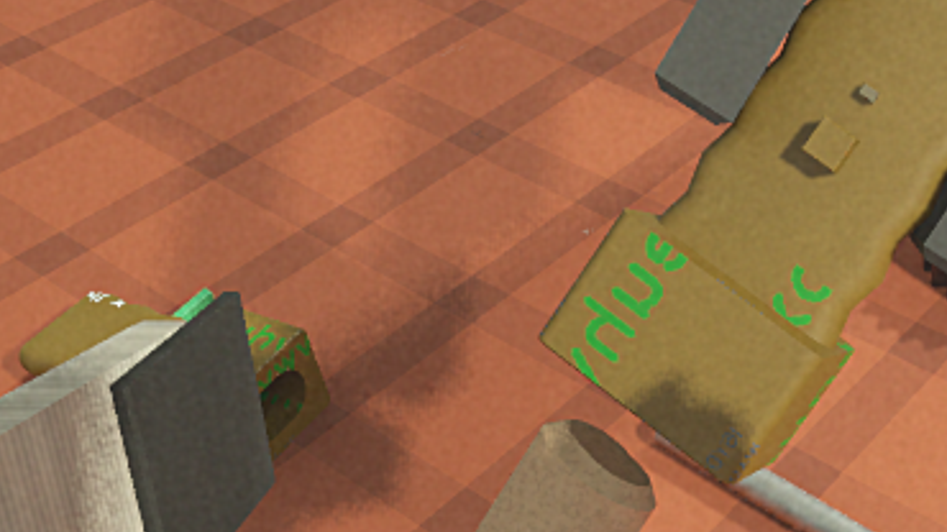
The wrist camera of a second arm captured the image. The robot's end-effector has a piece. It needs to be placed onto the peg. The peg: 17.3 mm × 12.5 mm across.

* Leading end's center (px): (661, 403)
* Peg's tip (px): (608, 452)
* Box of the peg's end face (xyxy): [566, 419, 649, 486]
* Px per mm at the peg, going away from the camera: 2.7
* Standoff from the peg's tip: 7.8 mm
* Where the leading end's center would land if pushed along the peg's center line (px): (627, 456)
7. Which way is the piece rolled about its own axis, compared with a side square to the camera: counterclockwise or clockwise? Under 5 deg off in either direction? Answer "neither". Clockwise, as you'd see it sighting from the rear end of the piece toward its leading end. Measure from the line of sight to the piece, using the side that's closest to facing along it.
Clockwise
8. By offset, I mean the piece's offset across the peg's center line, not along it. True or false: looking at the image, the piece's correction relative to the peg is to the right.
False
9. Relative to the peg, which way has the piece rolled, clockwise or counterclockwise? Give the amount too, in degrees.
Counterclockwise, 27.3 deg
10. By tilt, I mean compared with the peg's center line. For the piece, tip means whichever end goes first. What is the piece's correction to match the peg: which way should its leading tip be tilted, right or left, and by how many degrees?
Right, 1.8 degrees
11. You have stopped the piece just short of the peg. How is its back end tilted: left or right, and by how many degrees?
Right, 1.8°
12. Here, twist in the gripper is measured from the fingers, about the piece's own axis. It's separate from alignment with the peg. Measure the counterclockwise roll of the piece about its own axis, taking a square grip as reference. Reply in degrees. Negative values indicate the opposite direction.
-18.3
